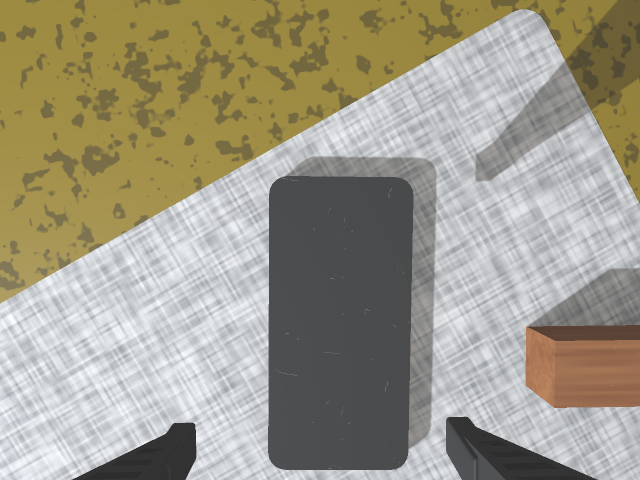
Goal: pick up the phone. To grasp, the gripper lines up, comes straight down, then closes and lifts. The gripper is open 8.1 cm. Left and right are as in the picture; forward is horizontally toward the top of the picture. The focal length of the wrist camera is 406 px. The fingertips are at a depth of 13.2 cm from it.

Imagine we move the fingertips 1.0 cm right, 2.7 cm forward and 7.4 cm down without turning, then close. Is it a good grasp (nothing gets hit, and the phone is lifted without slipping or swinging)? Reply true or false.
true

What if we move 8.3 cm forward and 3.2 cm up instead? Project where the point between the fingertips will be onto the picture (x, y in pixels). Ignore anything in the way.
(323, 167)

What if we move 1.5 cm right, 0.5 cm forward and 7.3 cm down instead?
(348, 350)
